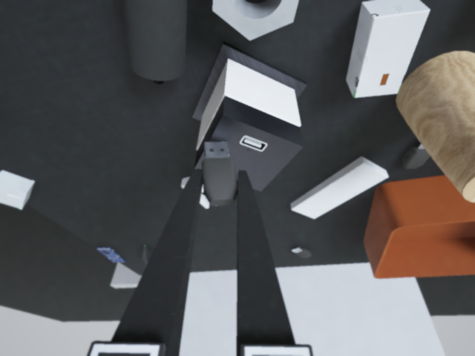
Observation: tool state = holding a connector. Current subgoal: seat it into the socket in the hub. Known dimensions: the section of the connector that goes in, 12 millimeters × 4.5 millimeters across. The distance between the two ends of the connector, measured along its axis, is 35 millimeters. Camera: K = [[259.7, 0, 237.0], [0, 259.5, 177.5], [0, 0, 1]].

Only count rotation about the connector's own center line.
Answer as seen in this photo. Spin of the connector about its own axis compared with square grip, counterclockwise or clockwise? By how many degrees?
Clockwise, 6°
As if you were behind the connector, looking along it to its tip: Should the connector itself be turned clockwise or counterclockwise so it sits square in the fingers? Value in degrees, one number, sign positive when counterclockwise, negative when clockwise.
6
